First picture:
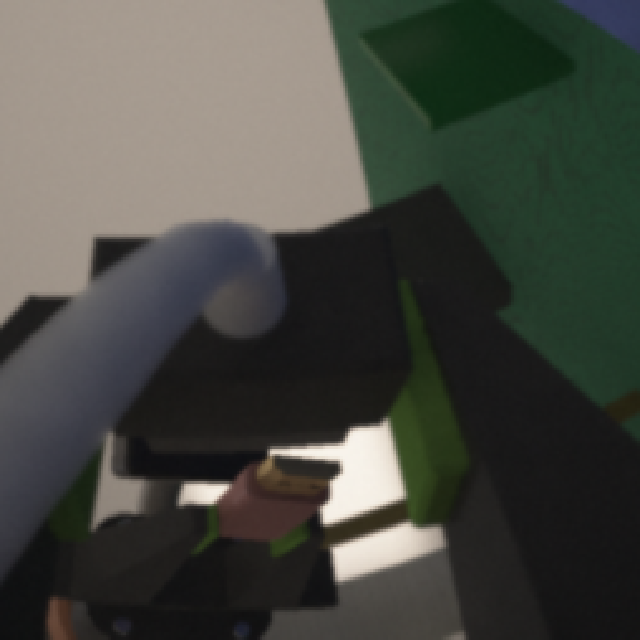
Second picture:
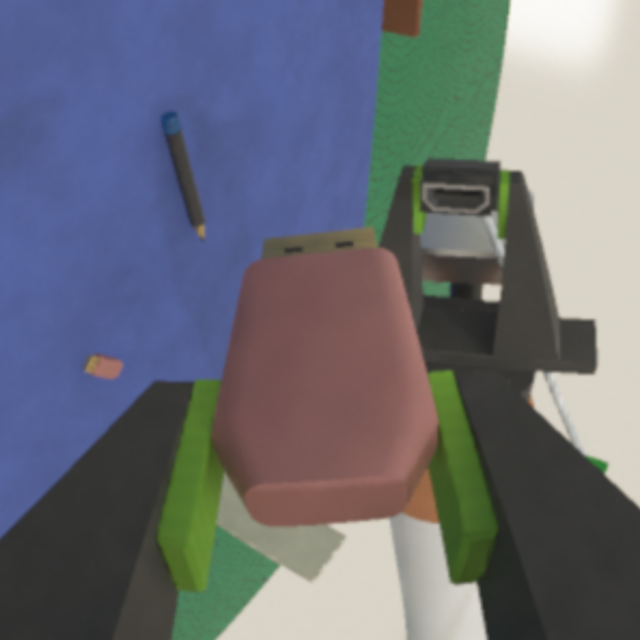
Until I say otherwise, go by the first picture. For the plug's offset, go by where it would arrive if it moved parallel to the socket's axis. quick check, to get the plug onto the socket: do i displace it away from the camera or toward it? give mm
toward the camera, 11.2 mm
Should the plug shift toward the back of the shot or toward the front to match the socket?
Toward the front
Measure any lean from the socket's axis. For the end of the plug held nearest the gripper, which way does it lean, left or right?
left
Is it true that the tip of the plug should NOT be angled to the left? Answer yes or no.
no
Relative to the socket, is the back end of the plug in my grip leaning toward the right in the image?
No
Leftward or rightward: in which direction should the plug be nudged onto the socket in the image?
Leftward
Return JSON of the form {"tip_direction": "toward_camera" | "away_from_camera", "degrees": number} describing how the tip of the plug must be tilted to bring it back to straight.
{"tip_direction": "toward_camera", "degrees": 14}
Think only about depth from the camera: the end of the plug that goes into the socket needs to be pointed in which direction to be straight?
Toward the camera
